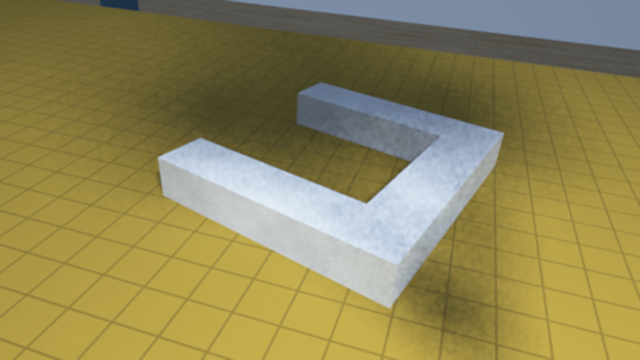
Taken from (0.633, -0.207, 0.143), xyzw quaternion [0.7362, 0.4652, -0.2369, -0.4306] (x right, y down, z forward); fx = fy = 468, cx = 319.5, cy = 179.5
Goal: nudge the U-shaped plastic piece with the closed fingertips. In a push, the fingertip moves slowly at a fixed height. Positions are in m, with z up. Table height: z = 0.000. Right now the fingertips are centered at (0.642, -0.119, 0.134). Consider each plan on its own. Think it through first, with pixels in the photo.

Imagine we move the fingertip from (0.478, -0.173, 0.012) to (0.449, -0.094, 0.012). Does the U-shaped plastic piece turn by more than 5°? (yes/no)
Center of mass: (365, 169)
Path: (210, 253) to (338, 183)
The line of the push goes through the center of mass.
That leaves almost no lever to turn it.
Answer: no

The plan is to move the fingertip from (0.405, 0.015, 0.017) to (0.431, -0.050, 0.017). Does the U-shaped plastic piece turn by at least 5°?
Center of mass: (365, 169)
Path: (443, 116) to (388, 147)
Looking along the push, its line passes 0.001 m right of the center of mass.
That leaves almost no lever to turn it.
Answer: No.

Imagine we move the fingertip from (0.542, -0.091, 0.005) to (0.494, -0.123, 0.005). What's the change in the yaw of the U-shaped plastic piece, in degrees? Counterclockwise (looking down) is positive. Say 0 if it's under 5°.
Center of mass: (365, 169)
Path: (457, 309) to (329, 257)
Looking along the push, its line passes 0.071 m left of the center of mass.
Pushing on the left turns it clockwise.
Answer: -19

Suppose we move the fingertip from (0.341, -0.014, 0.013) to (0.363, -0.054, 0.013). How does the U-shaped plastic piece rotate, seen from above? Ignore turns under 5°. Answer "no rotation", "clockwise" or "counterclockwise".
Center of mass: (365, 169)
Path: (361, 93) to (330, 111)
Looking along the push, its line passes 0.059 m right of the center of mass.
Pushing on the right turns it counterclockwise.
Answer: counterclockwise

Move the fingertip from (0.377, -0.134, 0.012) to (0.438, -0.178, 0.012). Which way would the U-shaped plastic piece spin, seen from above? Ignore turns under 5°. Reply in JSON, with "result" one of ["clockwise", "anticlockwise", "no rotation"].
Center of mass: (365, 169)
Path: (227, 140) to (176, 207)
Looking along the push, its line passes 0.087 m right of the center of mass.
Pushing on the right turns it counterclockwise.
Answer: {"result": "anticlockwise"}

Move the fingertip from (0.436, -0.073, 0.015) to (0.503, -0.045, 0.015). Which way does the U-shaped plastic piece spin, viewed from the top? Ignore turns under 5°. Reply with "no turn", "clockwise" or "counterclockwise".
Center of mass: (365, 169)
Path: (359, 160) to (478, 211)
Looking along the push, its line passes 0.001 m left of the center of mass.
That leaves almost no lever to turn it.
Answer: no turn

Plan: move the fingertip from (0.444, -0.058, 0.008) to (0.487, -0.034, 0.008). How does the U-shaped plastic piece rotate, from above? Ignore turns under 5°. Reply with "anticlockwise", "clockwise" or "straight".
Center of mass: (365, 169)
Path: (387, 172) to (471, 201)
Looking along the push, its line passes 0.011 m left of the center of mass.
Pushing on the left turns it clockwise.
Answer: clockwise

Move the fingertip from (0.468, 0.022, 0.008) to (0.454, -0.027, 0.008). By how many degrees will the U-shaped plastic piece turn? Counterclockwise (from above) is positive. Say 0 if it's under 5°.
Center of mass: (365, 169)
Path: (517, 166) to (441, 170)
Looking along the push, its line passes 0.001 m right of the center of mass.
The fingertip meets that side 45° from head-on, so it slides along it, and the force ends up right of the center of mass.
That turns it counterclockwise.
Answer: 12
